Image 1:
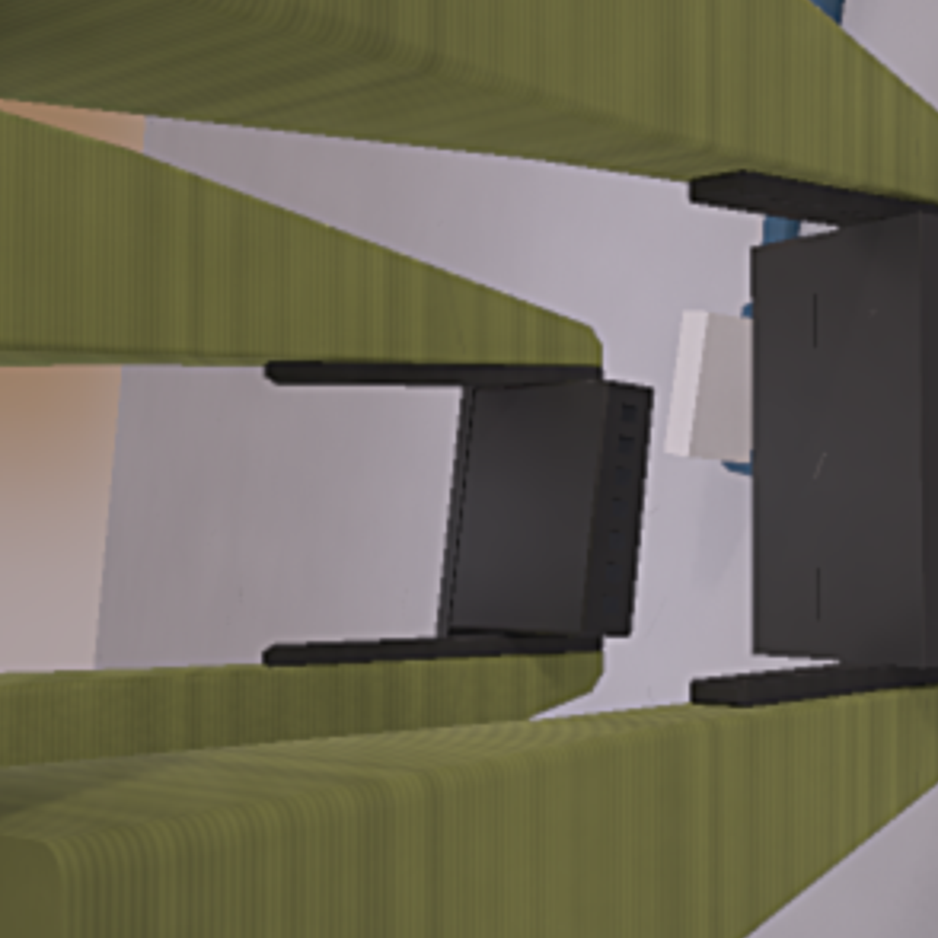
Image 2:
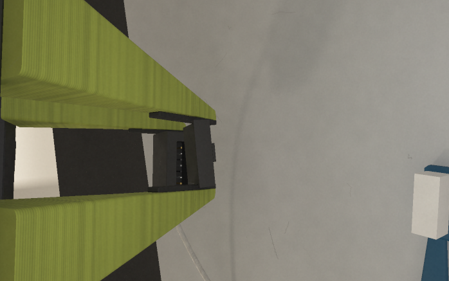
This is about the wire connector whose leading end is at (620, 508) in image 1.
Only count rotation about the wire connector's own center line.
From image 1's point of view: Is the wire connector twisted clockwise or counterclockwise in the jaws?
Clockwise
